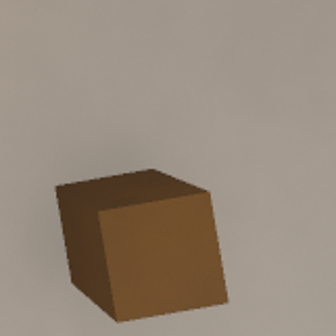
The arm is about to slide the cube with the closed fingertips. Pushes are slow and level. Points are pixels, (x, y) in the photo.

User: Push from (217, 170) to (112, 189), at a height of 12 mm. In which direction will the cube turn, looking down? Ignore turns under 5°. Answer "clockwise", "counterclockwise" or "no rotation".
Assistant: counterclockwise
